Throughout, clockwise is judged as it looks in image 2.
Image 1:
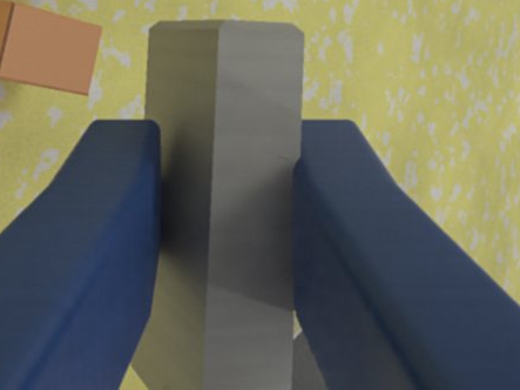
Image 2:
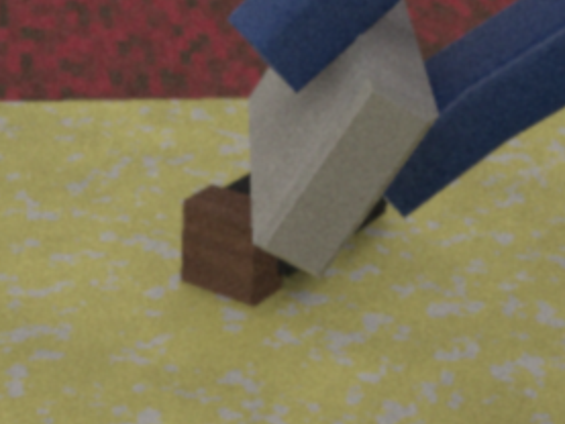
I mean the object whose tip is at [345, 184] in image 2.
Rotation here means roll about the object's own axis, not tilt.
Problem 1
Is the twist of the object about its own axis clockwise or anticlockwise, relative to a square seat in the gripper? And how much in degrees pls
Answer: anticlockwise, 21°
